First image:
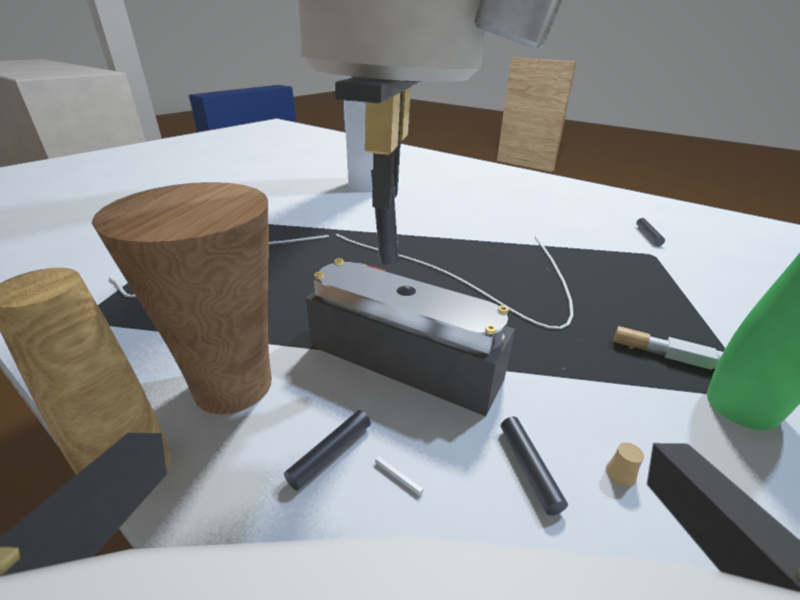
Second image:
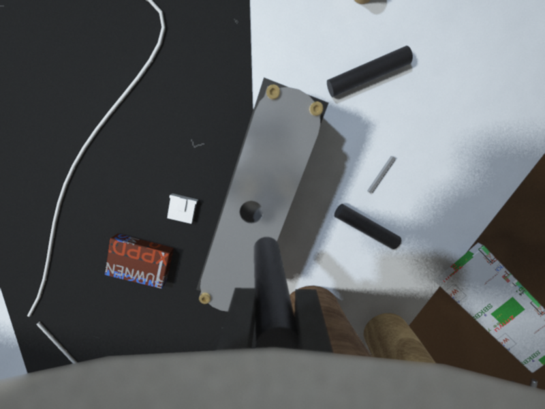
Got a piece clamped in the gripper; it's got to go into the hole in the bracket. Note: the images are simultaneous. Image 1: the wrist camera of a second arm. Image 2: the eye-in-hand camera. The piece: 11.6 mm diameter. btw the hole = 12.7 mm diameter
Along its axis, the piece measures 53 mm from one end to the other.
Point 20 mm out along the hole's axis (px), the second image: [248, 224]
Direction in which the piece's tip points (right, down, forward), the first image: [0.05, 0.81, 0.58]
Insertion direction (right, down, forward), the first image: [-0.01, 0.84, 0.55]

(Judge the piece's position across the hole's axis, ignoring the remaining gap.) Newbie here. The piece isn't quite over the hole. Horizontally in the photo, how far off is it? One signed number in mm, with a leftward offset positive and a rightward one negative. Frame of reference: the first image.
+10.7 mm
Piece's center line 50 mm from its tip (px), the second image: [276, 335]

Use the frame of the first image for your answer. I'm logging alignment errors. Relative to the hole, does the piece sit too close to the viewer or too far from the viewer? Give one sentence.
It sits too close to the viewer.

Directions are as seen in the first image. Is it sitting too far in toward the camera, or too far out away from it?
Too far in toward the camera
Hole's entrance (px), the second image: [251, 212]
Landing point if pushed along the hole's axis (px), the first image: [389, 296]

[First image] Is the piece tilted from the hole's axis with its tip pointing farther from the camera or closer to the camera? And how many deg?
Farther, 3°
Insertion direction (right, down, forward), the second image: [-0.02, -0.26, 0.97]
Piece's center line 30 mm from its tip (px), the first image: [385, 212]

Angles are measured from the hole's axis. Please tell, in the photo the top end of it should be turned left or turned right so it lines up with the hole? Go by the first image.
right

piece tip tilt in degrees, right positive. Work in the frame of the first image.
4
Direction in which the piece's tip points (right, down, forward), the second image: [-0.08, -0.32, 0.95]
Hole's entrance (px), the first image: [406, 290]
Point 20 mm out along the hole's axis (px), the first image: [406, 262]
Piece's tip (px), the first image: [389, 259]
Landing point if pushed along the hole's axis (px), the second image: [266, 228]
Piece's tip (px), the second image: [266, 248]

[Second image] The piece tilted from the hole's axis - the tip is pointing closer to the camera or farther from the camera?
Closer

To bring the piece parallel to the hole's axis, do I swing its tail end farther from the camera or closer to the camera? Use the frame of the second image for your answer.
Closer
